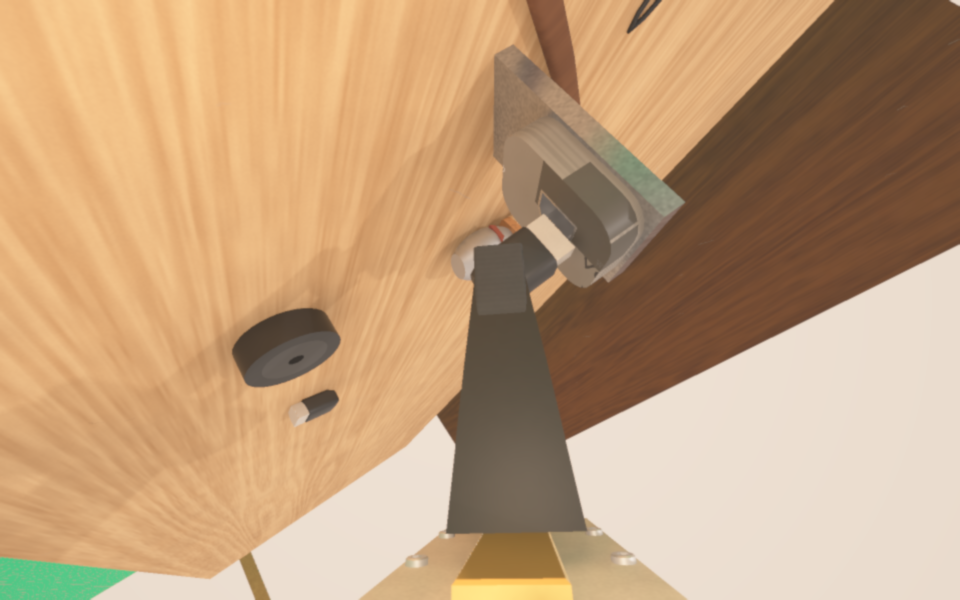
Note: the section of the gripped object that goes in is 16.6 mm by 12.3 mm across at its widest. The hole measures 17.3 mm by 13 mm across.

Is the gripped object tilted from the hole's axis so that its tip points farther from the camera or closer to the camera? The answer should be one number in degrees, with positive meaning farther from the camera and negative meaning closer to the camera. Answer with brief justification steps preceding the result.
Tip at (556, 238)
10 mm back along its center line: (535, 253)
If it were straight, that would be at (535, 252)
The difference has a component of 0.3 px farther from the camera
At about 1.02 px/mm, that's 0.3 / 1.02 = 0.3 mm
Its rear end leans asin(0.3 / 10) = 2° that way, so its tip points closer to the camera
Answer: -2
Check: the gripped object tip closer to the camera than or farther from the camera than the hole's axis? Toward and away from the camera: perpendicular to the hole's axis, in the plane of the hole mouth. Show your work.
Tip at (556, 238), hole at (555, 219)
Gap along the axis ≈ 2.3 mm
Pushed straight in, it lands at (561, 234)
Its miss has a component of 2.6 px farther from the camera
Scale that way ≈ 1.27 px/mm
Offset = 2.6 / 1.27 = 2.0 mm
Answer: farther
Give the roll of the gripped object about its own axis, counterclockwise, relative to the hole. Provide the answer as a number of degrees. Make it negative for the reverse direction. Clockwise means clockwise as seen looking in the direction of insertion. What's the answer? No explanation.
-1
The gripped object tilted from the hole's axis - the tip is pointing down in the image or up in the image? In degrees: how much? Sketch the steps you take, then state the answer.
Tip at (556, 238)
10 mm back along its center line: (535, 253)
If it were straight, that would be at (535, 252)
The difference has a component of 0.9 px down in the image
At about 2.75 px/mm, that's 0.9 / 2.75 = 0.3 mm
Its rear end leans asin(0.3 / 10) = 2° that way, so its tip points up in the image
Answer: 2° up
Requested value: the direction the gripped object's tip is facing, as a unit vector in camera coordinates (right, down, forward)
[0.80, -0.59, 0.14]
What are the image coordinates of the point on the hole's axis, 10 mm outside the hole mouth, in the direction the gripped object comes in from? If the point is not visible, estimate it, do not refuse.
(533, 234)
